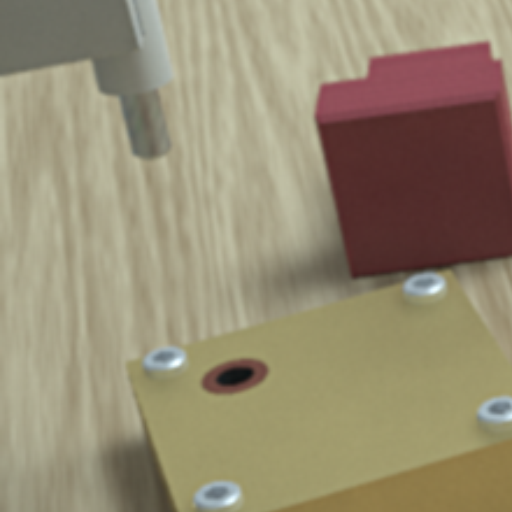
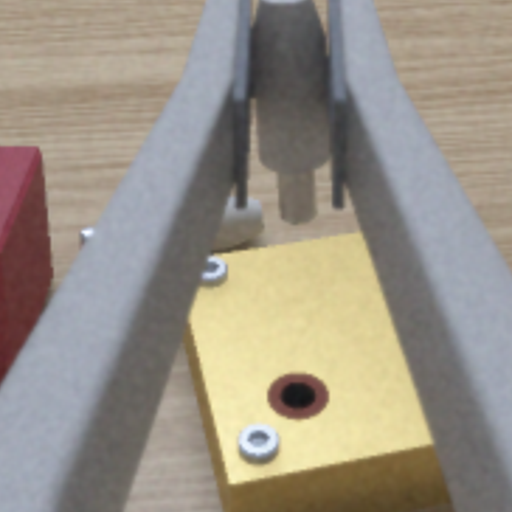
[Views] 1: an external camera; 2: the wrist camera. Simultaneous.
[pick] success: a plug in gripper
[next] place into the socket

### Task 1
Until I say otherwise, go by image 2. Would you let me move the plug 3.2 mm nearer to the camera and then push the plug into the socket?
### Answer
Not yet. That move goes the wrong way. Tilt the plug's upper end 3 deg to the right, pivoting on its tip. Shift the plug 3.2 mm further from the camera. Then push it straight in.
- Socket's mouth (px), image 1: x=235, y=376
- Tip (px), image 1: x=152, y=154
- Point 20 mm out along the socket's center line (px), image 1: x=203, y=258
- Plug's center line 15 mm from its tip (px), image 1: x=129, y=54
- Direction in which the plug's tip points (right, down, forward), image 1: [0.11, 0.87, 0.47]
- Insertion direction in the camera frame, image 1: [0.12, 0.85, 0.52]
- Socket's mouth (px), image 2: x=298, y=395
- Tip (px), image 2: x=298, y=217
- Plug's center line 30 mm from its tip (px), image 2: x=287, y=34
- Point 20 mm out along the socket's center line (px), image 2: x=298, y=296
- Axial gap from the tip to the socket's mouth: 37.2 mm
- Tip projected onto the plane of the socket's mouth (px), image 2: x=298, y=411
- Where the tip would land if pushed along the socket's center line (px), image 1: x=213, y=380
